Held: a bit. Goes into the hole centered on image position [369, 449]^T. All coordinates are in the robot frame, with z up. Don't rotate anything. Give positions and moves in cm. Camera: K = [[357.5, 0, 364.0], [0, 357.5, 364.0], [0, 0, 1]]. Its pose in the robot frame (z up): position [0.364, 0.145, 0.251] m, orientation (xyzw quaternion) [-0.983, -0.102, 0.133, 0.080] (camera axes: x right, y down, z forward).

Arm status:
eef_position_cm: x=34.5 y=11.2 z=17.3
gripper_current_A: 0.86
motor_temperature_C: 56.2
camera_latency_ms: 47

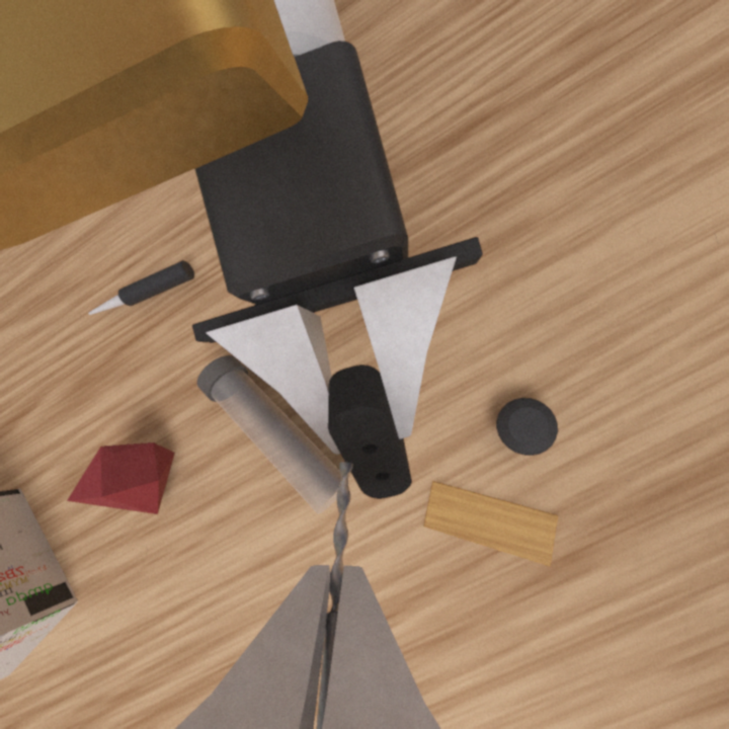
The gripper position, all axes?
x=34.5 y=11.2 z=17.3
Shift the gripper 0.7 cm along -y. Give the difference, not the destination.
x=0.0 y=-0.7 z=0.0
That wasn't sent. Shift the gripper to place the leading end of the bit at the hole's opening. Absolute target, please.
x=34.9 y=11.6 z=16.6
